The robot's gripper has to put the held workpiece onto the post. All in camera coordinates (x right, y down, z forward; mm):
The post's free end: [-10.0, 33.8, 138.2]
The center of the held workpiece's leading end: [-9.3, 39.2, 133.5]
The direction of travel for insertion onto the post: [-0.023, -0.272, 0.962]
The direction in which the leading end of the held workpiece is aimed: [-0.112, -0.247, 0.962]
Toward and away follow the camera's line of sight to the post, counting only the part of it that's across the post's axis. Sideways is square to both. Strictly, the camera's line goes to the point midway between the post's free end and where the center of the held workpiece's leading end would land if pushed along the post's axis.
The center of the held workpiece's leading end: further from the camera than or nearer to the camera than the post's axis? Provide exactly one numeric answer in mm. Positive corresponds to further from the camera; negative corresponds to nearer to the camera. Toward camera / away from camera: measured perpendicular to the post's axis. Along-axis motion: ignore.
3.9

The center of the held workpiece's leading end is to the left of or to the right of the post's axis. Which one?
right

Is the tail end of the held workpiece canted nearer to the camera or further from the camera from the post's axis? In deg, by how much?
2° nearer

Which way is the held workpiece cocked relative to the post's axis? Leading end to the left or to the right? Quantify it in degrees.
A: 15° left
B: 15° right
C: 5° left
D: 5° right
C
